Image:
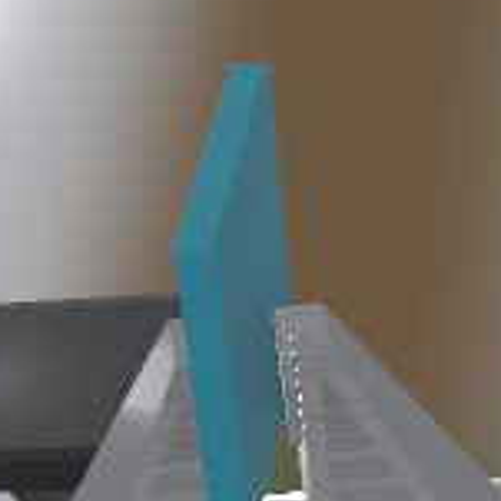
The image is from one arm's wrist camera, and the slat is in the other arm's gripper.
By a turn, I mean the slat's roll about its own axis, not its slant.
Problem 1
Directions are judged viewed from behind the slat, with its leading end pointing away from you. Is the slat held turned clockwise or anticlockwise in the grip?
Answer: anticlockwise

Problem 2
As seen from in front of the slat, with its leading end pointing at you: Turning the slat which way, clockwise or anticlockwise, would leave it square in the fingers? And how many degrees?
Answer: anticlockwise, 15.3°

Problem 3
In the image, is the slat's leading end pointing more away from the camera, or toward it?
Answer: toward

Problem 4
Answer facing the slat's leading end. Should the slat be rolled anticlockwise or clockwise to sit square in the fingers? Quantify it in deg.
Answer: anticlockwise, 15.3°

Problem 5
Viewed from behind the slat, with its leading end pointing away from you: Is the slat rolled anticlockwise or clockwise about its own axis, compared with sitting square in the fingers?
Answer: anticlockwise
